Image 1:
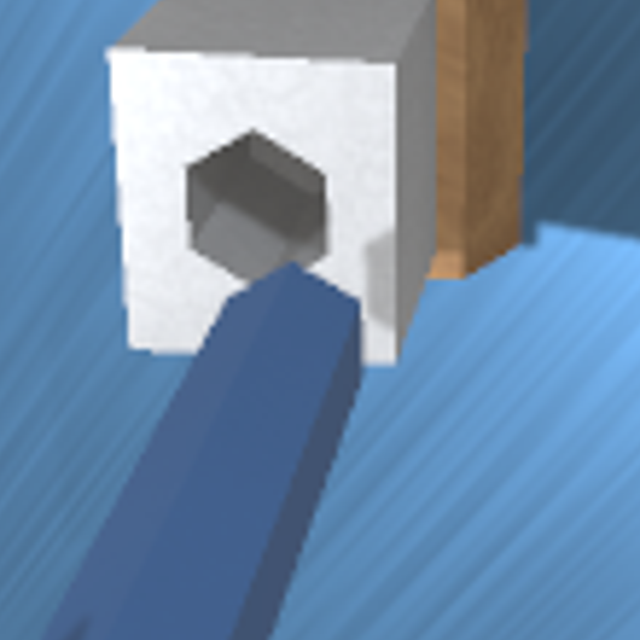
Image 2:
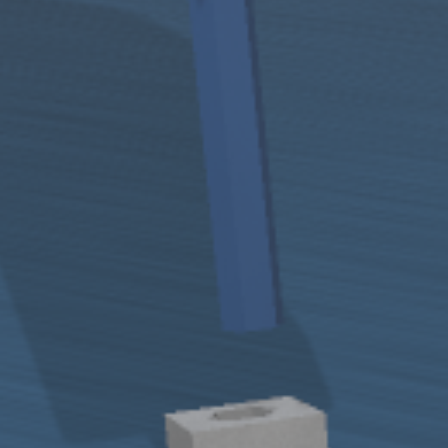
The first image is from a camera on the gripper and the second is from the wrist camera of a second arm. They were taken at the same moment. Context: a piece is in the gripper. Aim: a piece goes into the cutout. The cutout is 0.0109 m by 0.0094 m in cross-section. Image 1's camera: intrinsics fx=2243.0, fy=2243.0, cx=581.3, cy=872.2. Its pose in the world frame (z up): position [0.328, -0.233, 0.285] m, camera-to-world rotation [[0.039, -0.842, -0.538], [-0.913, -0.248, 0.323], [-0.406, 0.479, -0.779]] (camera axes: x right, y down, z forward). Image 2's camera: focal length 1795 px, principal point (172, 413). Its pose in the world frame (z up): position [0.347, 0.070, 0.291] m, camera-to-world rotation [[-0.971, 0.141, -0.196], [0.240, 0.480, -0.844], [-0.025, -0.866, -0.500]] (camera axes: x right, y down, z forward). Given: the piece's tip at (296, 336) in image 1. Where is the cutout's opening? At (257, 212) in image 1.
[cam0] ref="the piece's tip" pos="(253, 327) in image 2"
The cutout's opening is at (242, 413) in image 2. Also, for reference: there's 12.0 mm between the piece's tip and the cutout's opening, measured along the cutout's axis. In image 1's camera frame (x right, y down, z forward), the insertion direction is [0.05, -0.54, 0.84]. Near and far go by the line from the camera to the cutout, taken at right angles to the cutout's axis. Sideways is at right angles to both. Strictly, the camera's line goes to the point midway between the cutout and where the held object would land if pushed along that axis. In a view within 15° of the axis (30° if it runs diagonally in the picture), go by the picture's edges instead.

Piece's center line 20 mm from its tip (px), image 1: (241, 458)
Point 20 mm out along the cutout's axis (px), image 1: (197, 309)
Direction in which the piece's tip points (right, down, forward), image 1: [0.04, -0.54, 0.84]
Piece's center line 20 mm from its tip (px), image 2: (240, 194)
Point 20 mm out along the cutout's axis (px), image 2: (228, 280)
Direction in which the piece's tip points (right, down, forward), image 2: [0.11, 0.98, 0.16]
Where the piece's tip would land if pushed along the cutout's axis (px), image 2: (261, 405)
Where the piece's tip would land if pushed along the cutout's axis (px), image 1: (325, 277)

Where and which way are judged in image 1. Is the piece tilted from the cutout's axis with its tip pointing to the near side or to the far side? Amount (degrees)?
0°

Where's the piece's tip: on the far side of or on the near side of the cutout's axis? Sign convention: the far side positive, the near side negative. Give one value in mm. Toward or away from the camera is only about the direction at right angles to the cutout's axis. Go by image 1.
1.5

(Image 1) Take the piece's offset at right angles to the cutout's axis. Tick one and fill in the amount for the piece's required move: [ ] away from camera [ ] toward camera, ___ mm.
Toward camera, 1.5 mm
